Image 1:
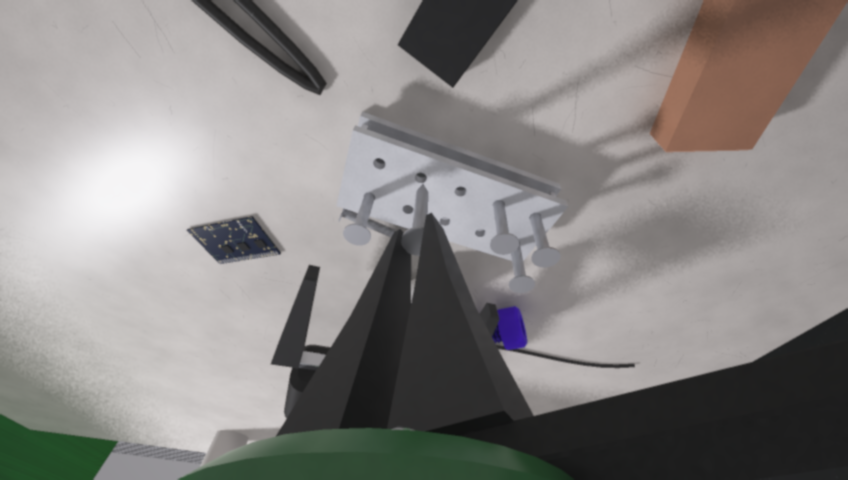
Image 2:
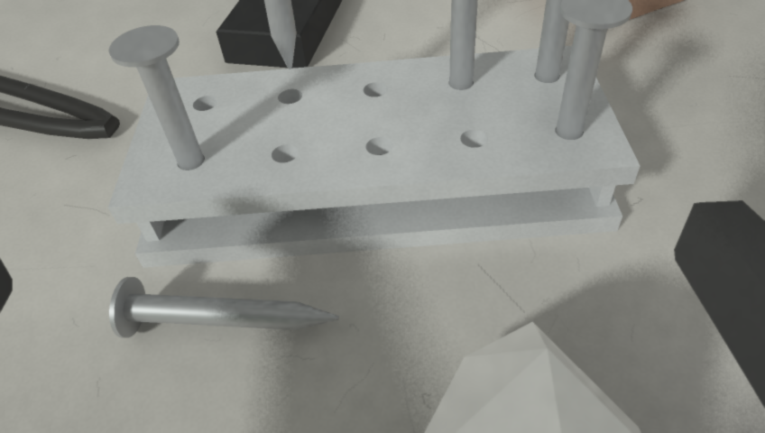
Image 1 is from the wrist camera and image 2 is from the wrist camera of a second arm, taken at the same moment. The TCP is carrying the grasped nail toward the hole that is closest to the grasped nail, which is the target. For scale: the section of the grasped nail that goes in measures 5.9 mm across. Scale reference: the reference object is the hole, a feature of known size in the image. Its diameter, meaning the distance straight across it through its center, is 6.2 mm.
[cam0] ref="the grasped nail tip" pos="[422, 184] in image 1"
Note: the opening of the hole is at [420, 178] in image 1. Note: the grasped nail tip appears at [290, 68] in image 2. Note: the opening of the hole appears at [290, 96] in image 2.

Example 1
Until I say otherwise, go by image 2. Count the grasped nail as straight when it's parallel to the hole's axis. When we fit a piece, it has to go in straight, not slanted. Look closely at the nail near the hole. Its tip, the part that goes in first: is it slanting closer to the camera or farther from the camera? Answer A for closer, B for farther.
A

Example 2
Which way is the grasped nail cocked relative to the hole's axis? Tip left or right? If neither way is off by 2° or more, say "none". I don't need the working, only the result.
none

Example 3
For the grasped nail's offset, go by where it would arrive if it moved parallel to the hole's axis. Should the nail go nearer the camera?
Yes

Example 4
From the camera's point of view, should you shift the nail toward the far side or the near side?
The near side

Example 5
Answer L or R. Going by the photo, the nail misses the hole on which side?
R

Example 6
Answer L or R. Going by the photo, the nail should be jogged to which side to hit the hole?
L
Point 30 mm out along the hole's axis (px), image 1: [415, 215]
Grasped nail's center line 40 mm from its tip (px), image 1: [419, 233]
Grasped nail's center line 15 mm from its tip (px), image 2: [279, 8]
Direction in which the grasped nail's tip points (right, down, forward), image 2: [0.06, 0.75, 0.66]
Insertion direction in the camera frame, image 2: [0.06, 0.67, 0.74]
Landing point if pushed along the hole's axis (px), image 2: [295, 92]
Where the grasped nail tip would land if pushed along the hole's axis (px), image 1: [424, 176]

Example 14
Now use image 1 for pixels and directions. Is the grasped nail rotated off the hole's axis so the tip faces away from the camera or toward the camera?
Away

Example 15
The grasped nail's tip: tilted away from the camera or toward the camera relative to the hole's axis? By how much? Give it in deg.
Away, 6°
